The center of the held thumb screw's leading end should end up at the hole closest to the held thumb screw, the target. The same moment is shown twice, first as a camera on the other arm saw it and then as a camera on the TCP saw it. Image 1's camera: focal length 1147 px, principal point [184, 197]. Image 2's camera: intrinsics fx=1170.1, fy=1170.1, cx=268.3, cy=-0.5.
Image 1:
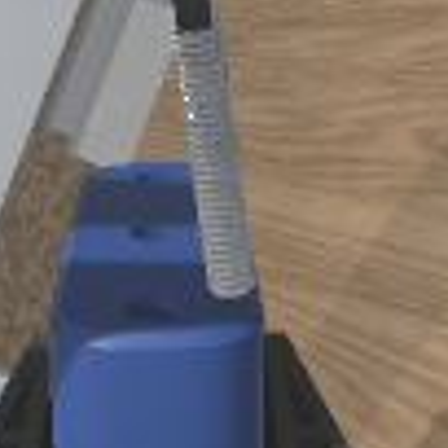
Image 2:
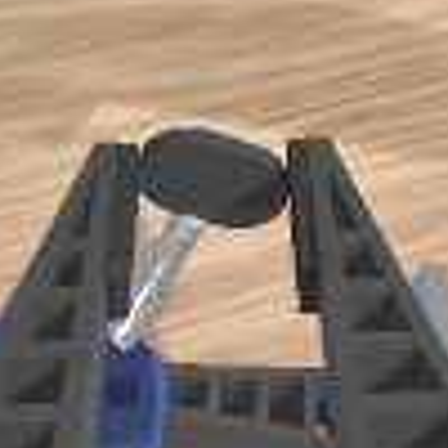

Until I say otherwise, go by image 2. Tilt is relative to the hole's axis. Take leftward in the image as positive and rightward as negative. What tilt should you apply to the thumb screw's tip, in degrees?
-14°

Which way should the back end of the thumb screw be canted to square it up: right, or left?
It should be canted left.

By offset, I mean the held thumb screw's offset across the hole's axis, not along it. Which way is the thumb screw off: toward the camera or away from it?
Away from the camera, 8.5 mm.

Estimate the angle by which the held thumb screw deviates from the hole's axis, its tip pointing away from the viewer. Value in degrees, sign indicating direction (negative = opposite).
8
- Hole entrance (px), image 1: [151, 310]
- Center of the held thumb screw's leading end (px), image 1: [232, 284]
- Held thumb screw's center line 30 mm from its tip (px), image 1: [194, 19]
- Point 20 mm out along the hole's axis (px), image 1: [147, 123]
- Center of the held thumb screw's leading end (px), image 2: [122, 334]
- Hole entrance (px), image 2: [120, 390]
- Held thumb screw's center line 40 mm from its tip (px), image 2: [218, 169]
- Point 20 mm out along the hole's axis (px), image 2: [132, 293]
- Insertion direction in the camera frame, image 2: [-0.15, 0.84, 0.52]
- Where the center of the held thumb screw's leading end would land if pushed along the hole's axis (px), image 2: [121, 345]
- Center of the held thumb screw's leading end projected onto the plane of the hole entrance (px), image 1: [231, 306]

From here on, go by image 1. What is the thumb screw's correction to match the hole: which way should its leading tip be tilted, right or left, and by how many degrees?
Left, 7 degrees

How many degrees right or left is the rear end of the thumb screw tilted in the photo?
7° left.
